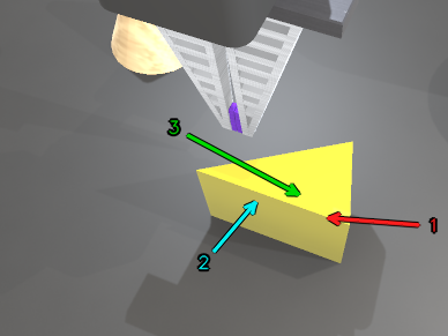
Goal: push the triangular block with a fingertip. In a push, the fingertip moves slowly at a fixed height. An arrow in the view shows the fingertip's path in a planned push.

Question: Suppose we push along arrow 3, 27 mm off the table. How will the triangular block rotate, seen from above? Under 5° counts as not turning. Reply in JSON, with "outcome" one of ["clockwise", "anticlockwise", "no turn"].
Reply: {"outcome": "anticlockwise"}
